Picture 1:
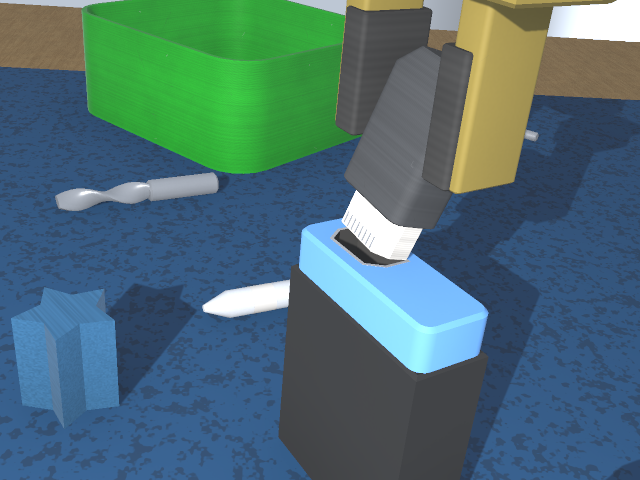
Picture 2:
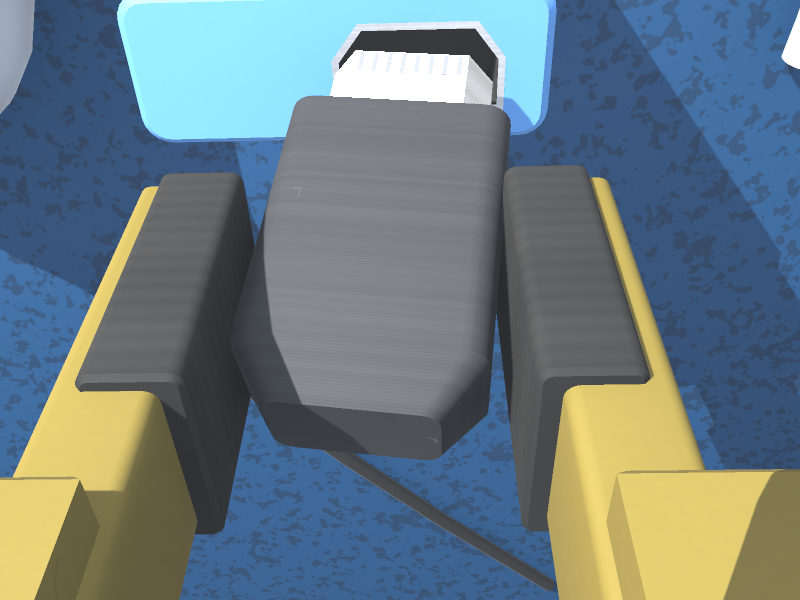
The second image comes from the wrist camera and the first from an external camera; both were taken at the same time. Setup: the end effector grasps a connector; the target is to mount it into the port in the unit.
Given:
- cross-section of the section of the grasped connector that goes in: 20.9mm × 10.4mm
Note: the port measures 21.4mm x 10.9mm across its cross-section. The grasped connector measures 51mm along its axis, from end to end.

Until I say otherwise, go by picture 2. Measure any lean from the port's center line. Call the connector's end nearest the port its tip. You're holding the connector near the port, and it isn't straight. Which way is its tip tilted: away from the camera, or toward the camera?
toward

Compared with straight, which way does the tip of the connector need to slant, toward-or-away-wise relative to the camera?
Away from the camera

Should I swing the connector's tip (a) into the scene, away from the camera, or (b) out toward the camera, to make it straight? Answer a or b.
a

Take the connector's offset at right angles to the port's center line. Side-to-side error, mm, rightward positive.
-1 mm

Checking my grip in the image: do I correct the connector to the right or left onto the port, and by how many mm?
Right, 1 mm

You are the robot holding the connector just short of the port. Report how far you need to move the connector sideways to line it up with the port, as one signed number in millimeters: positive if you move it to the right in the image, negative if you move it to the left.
+1 mm

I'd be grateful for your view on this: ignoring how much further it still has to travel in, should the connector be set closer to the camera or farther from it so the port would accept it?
closer

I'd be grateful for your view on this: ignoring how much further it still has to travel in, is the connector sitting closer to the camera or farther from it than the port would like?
farther

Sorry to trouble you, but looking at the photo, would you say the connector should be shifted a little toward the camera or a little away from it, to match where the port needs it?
toward

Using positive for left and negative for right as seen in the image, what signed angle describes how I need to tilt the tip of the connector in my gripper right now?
7.2°

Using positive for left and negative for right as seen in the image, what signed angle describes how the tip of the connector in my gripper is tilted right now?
-7.2°
